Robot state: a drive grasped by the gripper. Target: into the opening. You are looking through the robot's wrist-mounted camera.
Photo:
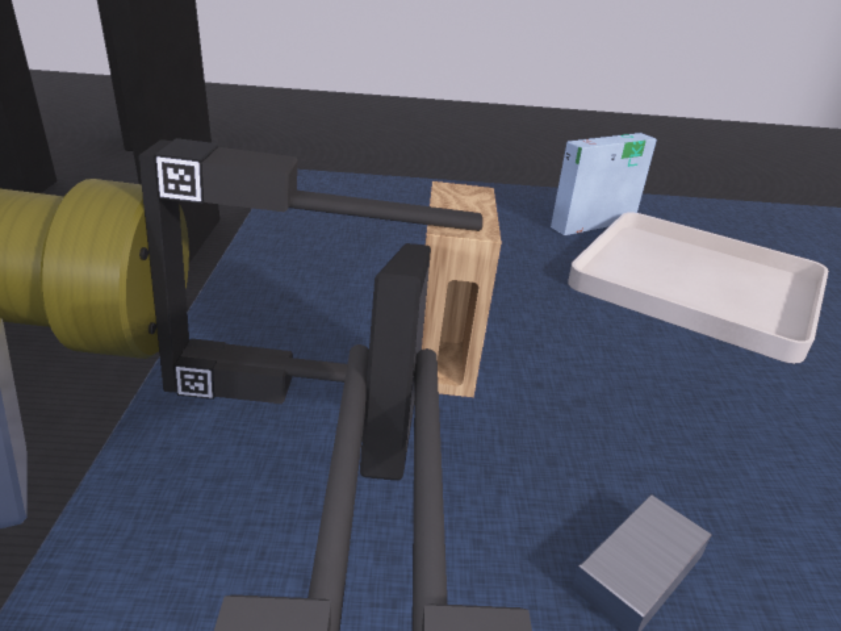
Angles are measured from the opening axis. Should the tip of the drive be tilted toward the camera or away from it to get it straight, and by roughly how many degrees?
Toward the camera, 20°
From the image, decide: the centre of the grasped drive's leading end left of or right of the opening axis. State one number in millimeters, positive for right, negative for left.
-18
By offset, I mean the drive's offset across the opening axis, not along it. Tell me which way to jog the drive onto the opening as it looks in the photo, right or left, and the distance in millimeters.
Right, 18 millimeters
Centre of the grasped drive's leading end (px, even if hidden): (411, 308)
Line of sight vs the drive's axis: 10 degrees
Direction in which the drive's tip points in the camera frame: [0.04, -0.18, 0.98]
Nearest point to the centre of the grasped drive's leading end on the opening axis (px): (455, 355)
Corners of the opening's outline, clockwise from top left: (448, 279), (479, 282), (462, 386), (434, 383)
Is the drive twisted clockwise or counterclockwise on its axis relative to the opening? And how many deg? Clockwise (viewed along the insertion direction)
Counterclockwise, 1 degree
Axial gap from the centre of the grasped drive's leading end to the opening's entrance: 15 mm
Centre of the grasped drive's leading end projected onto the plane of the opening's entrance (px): (414, 290)
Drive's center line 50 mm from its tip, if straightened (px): (401, 387)
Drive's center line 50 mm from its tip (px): (402, 337)
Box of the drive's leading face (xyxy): [395, 245, 428, 369]
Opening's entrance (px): (455, 335)
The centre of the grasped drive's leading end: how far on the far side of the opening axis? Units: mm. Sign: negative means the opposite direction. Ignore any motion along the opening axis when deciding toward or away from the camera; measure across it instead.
-20
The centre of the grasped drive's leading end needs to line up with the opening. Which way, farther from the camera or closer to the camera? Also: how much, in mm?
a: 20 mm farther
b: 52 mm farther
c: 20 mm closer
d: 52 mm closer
a
